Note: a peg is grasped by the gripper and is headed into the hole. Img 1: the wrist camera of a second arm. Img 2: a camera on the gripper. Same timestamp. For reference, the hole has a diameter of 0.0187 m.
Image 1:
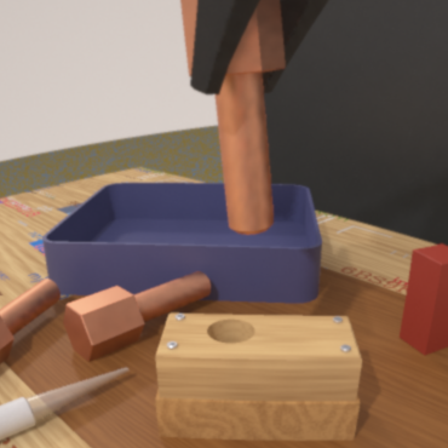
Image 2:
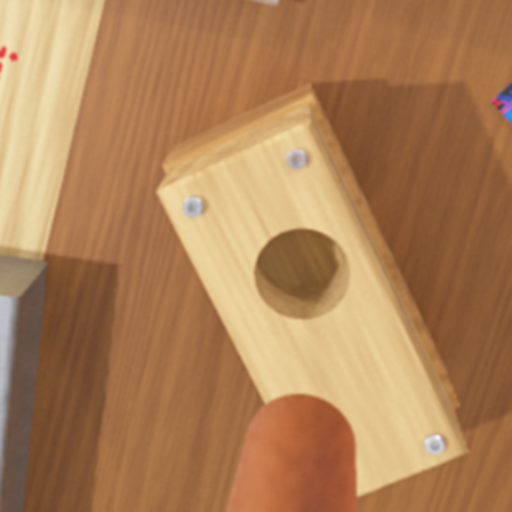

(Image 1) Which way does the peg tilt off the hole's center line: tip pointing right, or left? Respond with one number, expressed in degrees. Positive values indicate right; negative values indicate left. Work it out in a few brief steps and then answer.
Tip at (251, 228)
50 mm back along its center line: (238, 83)
If it were straight, that would be at (253, 82)
The difference has a component of 15.7 px left
At about 3.13 px/mm, that's 15.7 / 3.13 = 5.0 mm
Its rear end leans asin(5.0 / 50) = 6° that way, so its tip points right
Answer: +6
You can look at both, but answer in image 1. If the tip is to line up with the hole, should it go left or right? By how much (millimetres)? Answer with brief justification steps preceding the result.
Tip at (251, 228), hole at (231, 330)
Gap along the axis ≈ 43.3 mm
Pushed straight in, it lands at (250, 336)
Its miss has a component of 19.0 px right
Scale that way ≈ 2.6 px/mm
Offset = 19.0 / 2.6 = 7.3 mm
Answer: left, 7.3 mm
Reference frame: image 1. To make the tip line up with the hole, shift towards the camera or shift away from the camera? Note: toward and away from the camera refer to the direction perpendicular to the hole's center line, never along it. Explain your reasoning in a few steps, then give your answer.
Image 1: tip at (251, 228), hole at (231, 330)
Image 2: tip at (301, 440), hole at (302, 274)
Let g be the gap along the axis, d the offset away from image 1's camera, and s the offset to the right in image 1
s ≈ 7.3 mm
In image 1 it looks 35.3 mm out along the axis: 0.87 g + 0.5 d - 0.01 s = 35.3
In image 2 it looks -0.7 mm across the axis (right is positive): 0.91 d + 0.42 s = -0.7
Solving: g = 43.0 mm, d = -4.1 mm
Answer: away
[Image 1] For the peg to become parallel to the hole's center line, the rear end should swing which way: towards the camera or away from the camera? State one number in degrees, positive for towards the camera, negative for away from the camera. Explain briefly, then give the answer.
If it were straight, the peg would be seen about 71° from end-on
It's seen about 70° from end-on
Its rear end leans 71 - 70 = 1° towards the camera, so its tip points away from the camera
Answer: -1
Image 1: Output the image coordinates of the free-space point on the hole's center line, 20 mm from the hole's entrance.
(231, 284)
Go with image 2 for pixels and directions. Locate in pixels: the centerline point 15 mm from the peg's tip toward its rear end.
(294, 498)
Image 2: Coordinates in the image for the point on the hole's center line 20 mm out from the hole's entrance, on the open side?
(303, 317)
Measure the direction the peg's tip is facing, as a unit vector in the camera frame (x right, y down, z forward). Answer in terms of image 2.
[0.11, -0.10, 0.99]
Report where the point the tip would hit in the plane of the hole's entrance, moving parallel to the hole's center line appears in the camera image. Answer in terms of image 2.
(299, 315)
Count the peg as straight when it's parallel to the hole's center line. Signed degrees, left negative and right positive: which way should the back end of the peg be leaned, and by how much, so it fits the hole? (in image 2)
+4°
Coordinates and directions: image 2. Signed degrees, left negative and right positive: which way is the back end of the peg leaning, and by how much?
-4°
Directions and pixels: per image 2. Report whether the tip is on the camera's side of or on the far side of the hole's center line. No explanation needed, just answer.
far side
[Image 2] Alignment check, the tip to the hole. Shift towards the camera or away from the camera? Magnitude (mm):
towards, 8.4 mm
